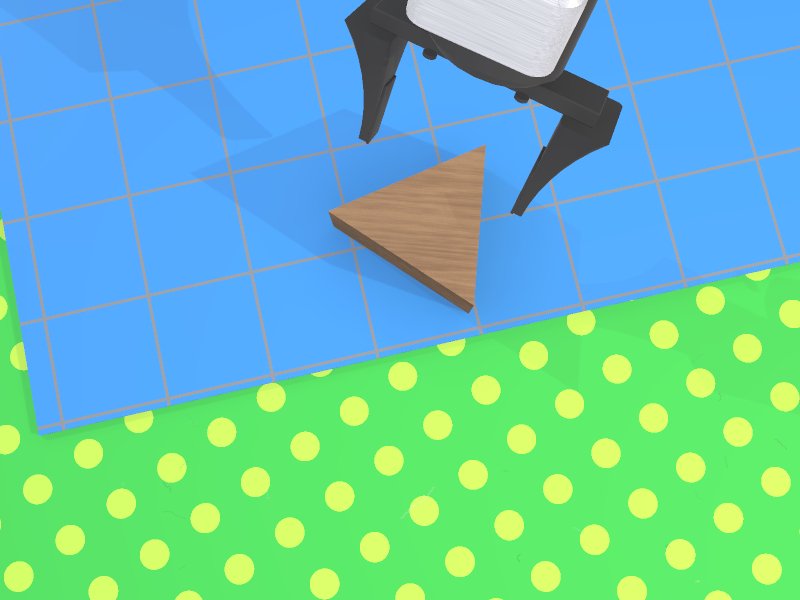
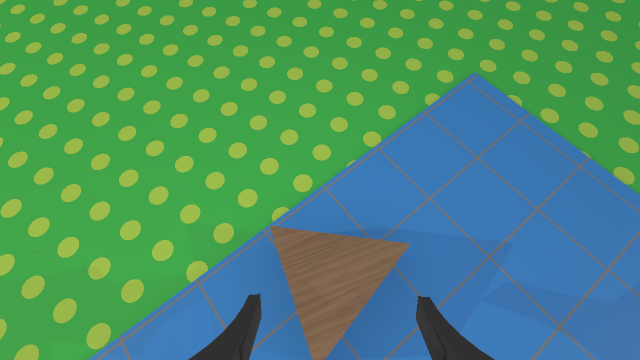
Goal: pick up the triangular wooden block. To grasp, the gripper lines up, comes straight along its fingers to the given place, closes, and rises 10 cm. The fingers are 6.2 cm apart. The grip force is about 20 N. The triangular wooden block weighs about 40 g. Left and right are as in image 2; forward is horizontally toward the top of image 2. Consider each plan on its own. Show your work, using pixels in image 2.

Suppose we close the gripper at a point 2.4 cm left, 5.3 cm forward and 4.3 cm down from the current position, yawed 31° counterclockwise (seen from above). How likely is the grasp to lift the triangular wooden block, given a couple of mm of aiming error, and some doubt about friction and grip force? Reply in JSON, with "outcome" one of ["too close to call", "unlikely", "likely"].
Open fingertips: [247, 238] and [337, 188]
Their height above the table: 1.0 cm
Way in: clear.
The fingers overlap it by 3.0 cm from their tips.
They meet a corner or a slope.
That's too steep for friction to hold.
Answer: {"outcome": "unlikely"}

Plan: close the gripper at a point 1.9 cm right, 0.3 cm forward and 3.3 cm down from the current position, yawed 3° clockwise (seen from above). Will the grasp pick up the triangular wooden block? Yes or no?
Open fingertips: [312, 295] and [436, 305]
Their height above the table: 2.0 cm
Way in: a finger hits the triangular wooden block at [308, 328].
Answer: No

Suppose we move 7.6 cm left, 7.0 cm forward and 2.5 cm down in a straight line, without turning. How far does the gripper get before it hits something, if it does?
Path of the gripper's tip: [338, 306] to [201, 175]
Height above the table: 5.3 cm to 2.8 cm
Nothing is in the way.
Answer: All the way

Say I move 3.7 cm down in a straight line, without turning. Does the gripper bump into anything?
Path of the gripper's tip: [338, 306] to [335, 307]
Height above the table: 5.3 cm to 1.6 cm
Nothing is in the way.
Answer: No
